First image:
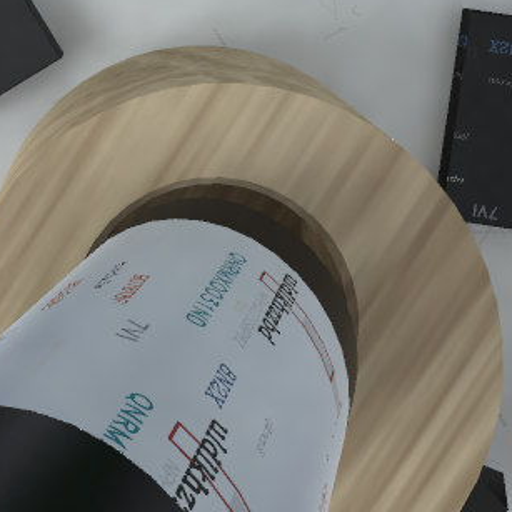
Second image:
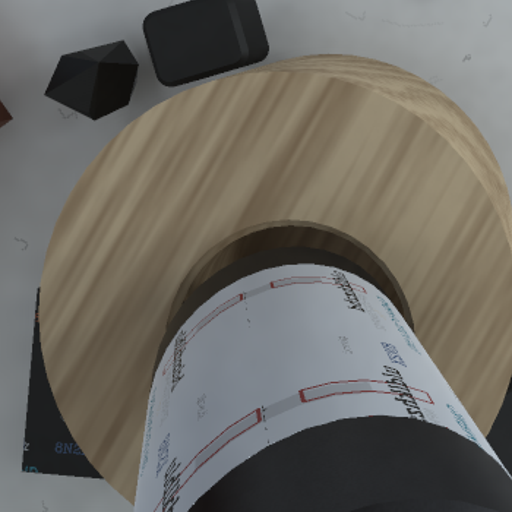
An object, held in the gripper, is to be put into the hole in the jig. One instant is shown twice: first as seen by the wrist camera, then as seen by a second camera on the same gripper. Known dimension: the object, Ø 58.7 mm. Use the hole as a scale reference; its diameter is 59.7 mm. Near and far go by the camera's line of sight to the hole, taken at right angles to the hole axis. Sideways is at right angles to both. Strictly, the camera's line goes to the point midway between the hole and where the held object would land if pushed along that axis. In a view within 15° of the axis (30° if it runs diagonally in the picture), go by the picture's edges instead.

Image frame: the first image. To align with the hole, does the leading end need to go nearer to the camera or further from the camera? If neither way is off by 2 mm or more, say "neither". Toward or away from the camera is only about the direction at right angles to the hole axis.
neither

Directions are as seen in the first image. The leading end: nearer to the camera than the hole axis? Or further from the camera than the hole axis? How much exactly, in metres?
0.001 m nearer

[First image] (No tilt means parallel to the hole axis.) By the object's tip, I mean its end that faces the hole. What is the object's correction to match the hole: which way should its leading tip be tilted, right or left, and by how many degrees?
Left, 20 degrees

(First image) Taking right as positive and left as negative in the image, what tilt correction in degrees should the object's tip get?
-20°
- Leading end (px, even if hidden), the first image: (216, 334)
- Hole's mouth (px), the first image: (214, 321)
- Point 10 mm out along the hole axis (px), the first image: (219, 341)
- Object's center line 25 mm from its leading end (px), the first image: (182, 390)
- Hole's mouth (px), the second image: (289, 345)
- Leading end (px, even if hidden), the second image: (282, 367)
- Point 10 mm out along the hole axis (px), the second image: (279, 363)
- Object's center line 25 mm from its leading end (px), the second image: (293, 414)
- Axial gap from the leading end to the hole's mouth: 0.009 m
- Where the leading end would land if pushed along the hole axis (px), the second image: (292, 350)
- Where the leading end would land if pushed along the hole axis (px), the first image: (211, 315)

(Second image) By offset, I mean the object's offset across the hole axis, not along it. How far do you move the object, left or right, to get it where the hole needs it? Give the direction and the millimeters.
1 mm left

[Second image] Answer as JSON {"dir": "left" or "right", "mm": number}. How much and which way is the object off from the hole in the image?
{"dir": "right", "mm": 1}
